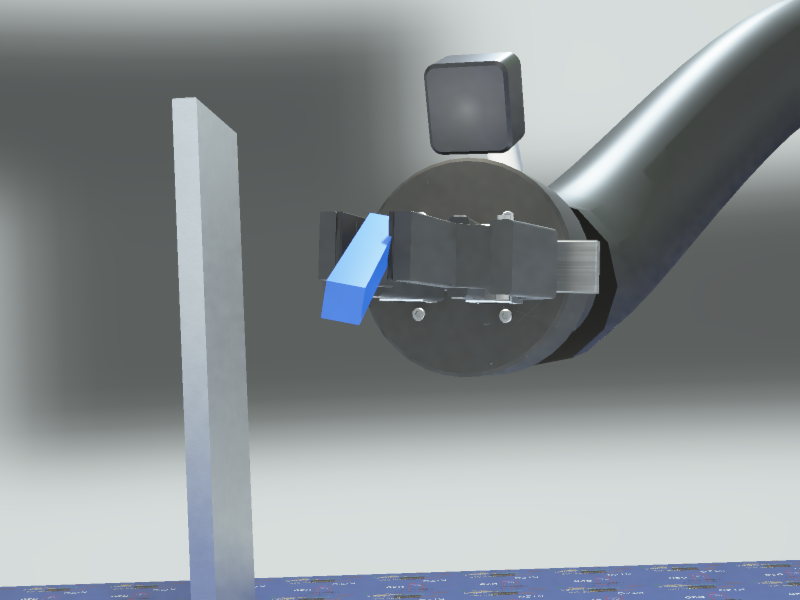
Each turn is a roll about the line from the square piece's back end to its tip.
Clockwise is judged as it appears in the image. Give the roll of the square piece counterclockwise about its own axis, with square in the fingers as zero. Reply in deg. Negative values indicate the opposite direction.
-14
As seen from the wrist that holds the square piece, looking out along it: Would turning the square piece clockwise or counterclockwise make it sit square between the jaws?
Clockwise
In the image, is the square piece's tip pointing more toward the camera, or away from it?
Toward
